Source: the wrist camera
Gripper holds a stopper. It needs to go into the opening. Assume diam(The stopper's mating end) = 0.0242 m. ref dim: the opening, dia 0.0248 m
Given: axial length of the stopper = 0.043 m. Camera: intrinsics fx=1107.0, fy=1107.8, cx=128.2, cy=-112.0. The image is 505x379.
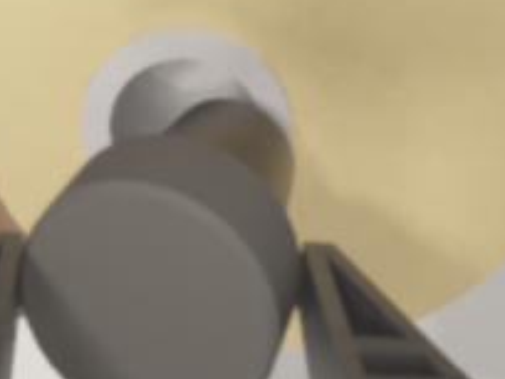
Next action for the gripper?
Tilt the stopper's back end 14° right, pivoting on its leading end. Move the stopper 7.5 mm left and 1.4 mm to the near side. Then push it straight in.
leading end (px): (230,159)
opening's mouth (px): (184,129)
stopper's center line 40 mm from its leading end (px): (147,301)
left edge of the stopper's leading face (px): (168,147)
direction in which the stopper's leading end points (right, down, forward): [0.34, -0.21, 0.92]
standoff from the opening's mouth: 6.1 mm
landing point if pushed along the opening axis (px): (230,140)
